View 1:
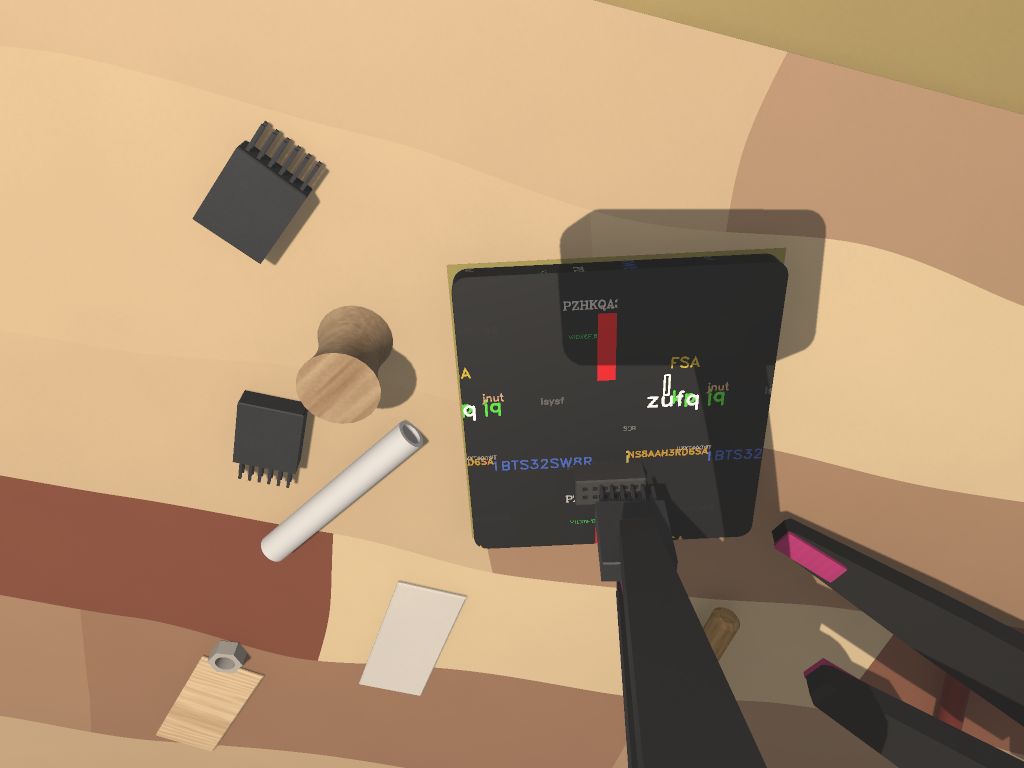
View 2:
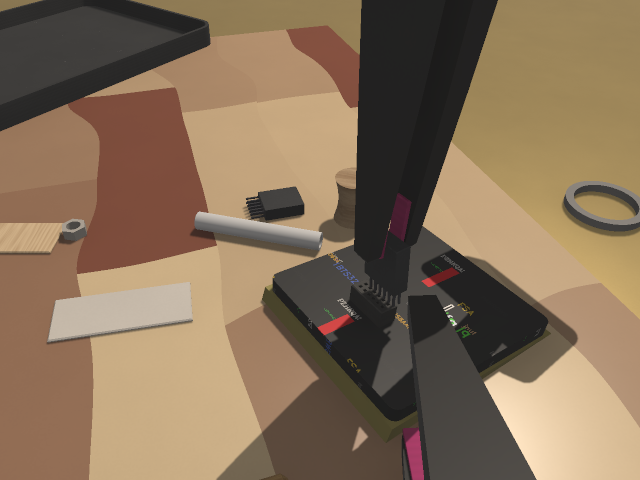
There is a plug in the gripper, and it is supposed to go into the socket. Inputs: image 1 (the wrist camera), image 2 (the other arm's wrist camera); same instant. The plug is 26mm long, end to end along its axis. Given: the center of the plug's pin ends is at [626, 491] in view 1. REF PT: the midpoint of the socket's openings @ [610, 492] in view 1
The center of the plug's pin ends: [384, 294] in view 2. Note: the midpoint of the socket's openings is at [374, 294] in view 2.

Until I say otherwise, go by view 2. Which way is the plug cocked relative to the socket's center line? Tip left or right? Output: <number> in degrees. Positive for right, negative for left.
6
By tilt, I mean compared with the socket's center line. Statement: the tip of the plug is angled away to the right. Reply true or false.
true
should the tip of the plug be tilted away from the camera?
no
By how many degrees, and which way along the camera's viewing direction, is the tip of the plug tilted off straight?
2° away from the camera
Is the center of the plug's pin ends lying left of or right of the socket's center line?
Right
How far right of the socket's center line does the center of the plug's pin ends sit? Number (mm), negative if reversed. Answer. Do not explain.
3.7
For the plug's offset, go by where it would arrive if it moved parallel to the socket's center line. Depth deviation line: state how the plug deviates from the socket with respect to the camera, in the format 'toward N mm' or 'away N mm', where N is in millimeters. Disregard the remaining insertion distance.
toward 1.2 mm
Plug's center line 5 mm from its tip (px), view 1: [628, 505]
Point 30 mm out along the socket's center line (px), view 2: [385, 228]
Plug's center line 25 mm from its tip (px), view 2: [387, 240]
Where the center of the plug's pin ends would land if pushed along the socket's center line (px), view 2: [383, 299]
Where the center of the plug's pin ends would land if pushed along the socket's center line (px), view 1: [624, 486]
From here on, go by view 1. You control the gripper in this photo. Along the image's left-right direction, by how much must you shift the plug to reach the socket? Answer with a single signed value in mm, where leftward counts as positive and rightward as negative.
+3.8 mm
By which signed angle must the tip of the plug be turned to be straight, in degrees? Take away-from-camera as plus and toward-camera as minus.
+5°
